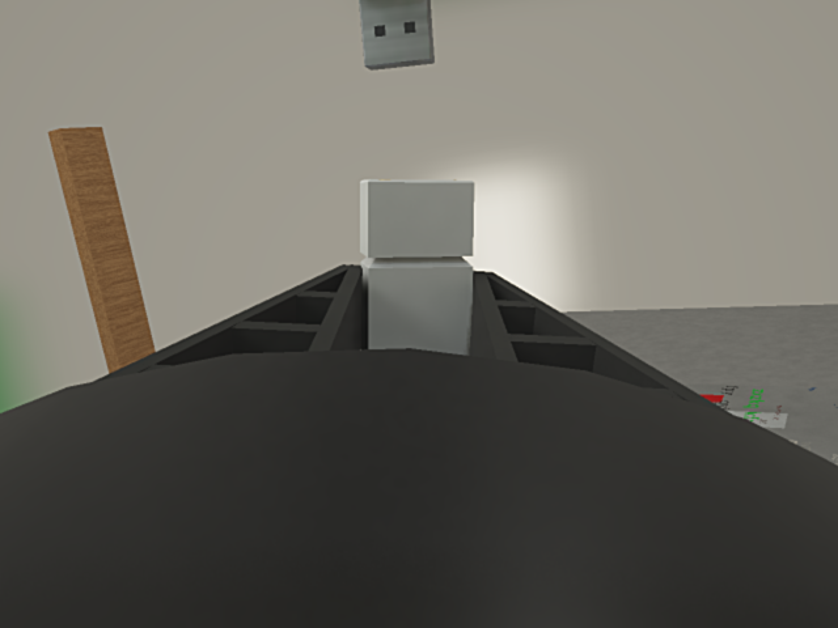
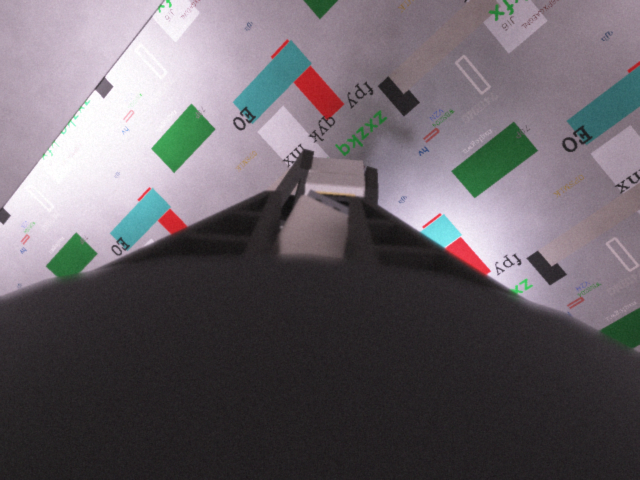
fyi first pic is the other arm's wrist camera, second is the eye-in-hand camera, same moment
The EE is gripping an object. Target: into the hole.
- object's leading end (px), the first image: [400, 65]
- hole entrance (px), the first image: [415, 180]
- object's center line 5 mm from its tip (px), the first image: [397, 35]
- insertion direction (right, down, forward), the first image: [-0.01, 0.99, 0.17]
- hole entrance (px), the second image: [334, 201]
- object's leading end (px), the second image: [326, 205]
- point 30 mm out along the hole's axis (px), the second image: [330, 237]
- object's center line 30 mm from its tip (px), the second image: [309, 246]
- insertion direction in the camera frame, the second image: [0.05, -0.38, 0.92]
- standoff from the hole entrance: 20.1 mm
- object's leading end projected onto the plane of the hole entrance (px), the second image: [329, 184]
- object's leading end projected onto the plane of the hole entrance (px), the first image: [399, 180]

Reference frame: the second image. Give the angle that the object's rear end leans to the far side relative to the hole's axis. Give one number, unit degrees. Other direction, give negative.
0

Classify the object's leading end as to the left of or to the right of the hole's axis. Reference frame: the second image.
left

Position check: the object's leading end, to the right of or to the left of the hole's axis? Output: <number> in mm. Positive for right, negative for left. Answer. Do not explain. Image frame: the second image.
-2.0

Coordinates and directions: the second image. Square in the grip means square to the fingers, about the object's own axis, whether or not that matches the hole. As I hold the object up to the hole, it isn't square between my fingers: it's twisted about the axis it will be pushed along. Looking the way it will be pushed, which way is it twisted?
Clockwise

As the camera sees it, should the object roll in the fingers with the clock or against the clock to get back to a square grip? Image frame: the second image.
against the clock

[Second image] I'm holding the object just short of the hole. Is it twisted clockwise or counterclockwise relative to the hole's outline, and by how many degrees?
Clockwise, 21 degrees.

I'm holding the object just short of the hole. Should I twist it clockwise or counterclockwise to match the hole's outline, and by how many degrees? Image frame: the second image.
Counterclockwise, 21 degrees.

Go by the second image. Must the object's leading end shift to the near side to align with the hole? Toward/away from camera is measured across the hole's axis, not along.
no

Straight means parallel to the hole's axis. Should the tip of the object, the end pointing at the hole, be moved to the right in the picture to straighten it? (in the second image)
No

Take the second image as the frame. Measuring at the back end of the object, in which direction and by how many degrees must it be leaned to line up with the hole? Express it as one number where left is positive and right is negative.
-5°
